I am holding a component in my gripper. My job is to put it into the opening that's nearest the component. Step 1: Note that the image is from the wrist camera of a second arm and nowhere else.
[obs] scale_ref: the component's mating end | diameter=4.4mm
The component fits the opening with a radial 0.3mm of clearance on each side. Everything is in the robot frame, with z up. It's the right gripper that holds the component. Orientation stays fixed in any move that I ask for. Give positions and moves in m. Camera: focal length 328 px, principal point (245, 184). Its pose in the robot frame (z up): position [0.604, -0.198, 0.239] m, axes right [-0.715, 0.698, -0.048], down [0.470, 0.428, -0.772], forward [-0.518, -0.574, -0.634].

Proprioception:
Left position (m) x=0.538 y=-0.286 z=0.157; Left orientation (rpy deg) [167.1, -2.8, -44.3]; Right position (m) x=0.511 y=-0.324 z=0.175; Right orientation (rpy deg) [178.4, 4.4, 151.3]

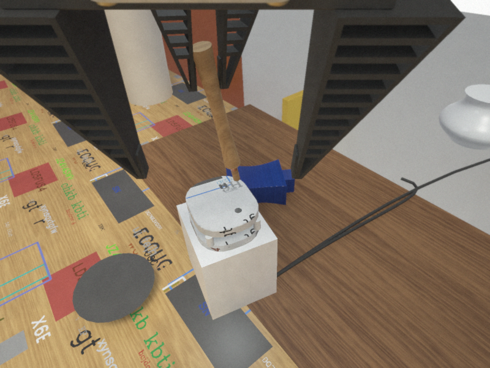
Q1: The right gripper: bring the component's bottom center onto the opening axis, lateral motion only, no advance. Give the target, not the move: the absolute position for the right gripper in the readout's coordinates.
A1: x=0.515 y=-0.320 z=0.175
